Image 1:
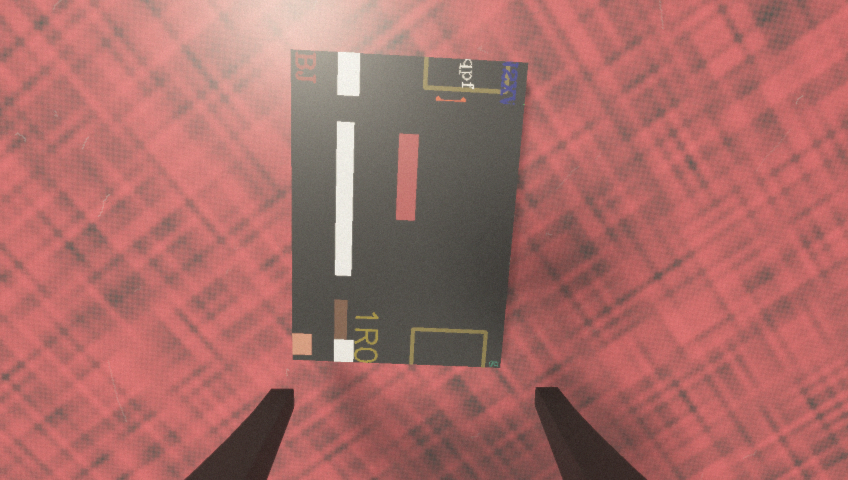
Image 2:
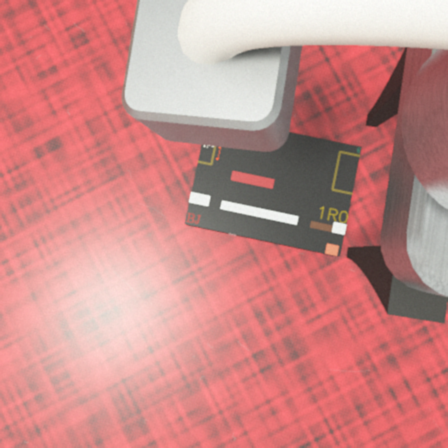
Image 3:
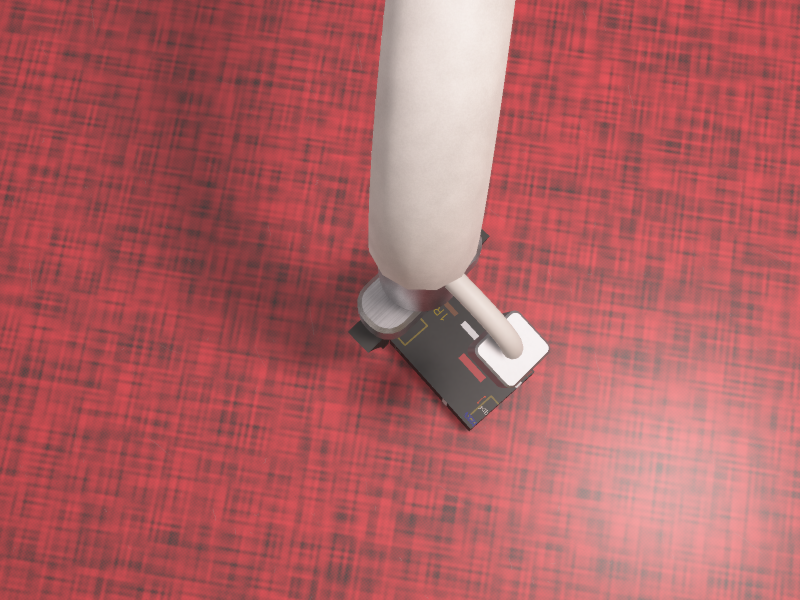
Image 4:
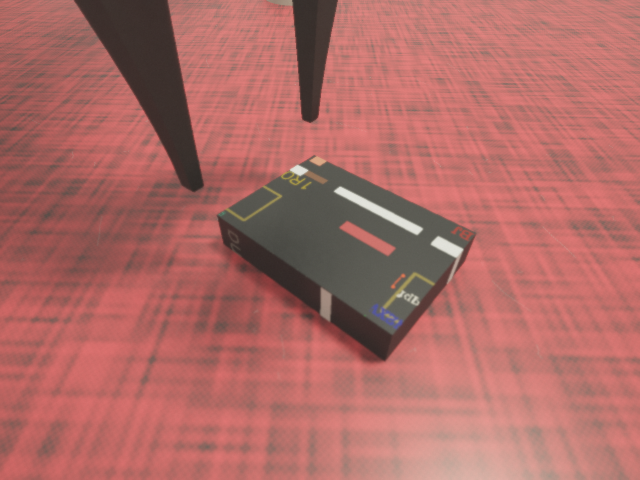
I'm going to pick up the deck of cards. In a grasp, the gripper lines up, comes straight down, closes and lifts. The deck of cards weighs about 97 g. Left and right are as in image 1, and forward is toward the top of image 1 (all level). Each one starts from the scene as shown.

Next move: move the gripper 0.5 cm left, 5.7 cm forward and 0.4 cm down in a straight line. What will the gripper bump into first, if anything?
Nothing

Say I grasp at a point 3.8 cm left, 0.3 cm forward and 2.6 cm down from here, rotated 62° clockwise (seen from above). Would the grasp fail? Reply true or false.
true

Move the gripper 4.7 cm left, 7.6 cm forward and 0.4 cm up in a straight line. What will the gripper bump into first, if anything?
Nothing

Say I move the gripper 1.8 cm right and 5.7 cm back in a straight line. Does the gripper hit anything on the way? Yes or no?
No
